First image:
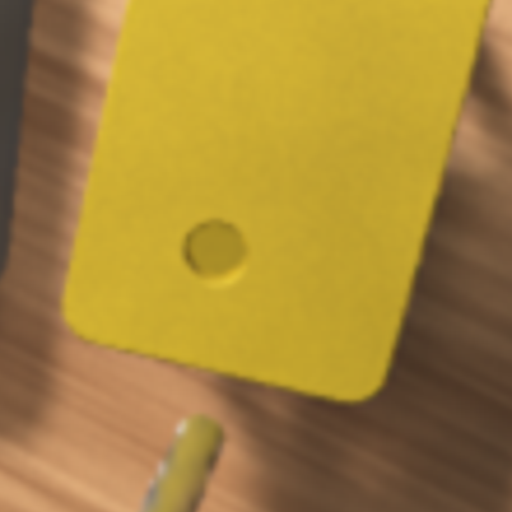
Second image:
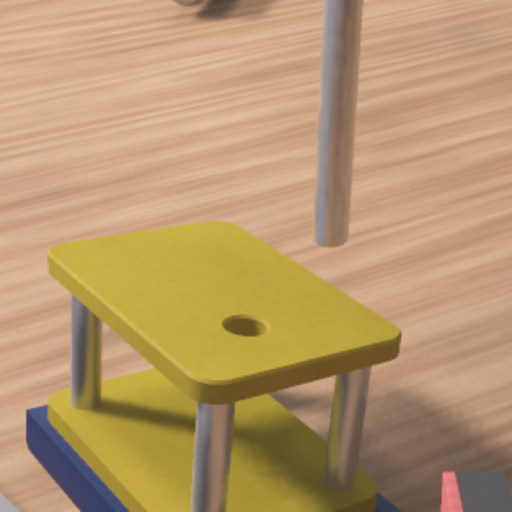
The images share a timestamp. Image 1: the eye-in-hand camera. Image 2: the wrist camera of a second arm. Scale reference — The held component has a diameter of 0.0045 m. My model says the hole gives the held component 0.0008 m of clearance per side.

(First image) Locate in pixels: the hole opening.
(215, 253)

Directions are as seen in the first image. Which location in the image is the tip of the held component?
(201, 435)

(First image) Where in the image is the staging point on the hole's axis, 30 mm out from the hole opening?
(191, 345)

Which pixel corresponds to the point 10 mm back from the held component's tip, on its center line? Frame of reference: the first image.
(184, 475)

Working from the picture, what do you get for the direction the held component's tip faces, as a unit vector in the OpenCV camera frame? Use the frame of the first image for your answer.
[0.08, -0.36, 0.93]

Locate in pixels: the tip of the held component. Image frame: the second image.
(330, 241)

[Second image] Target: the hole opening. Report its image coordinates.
(246, 325)

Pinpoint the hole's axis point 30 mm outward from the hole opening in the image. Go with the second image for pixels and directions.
(263, 113)

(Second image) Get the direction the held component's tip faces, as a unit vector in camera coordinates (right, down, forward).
[-0.05, 0.87, 0.48]

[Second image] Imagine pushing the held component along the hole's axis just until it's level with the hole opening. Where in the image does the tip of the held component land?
(316, 360)

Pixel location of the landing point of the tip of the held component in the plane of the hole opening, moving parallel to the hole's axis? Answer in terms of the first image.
(213, 376)

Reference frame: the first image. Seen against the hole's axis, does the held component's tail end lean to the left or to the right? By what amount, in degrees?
5 degrees left

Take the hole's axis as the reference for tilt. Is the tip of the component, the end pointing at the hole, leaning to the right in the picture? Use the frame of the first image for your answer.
Yes

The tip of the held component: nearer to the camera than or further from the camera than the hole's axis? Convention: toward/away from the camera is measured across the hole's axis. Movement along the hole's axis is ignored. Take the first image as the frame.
Further

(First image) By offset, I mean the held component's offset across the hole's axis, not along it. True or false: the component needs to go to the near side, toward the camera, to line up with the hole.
True

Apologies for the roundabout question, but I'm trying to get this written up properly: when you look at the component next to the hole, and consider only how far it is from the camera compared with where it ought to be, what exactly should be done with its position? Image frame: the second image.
Move it farther from the camera

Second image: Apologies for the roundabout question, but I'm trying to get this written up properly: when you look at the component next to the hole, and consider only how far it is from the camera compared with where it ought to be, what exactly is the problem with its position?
It's too close to the camera
